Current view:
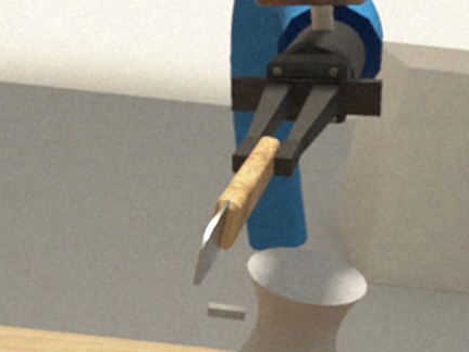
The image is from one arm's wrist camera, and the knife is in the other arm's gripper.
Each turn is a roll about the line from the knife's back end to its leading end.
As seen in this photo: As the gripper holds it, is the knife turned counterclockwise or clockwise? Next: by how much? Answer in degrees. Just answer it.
Clockwise, 13 deg

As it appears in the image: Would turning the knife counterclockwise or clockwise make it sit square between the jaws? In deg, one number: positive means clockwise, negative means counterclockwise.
-13

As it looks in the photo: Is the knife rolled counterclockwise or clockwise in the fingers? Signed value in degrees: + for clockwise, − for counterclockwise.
13
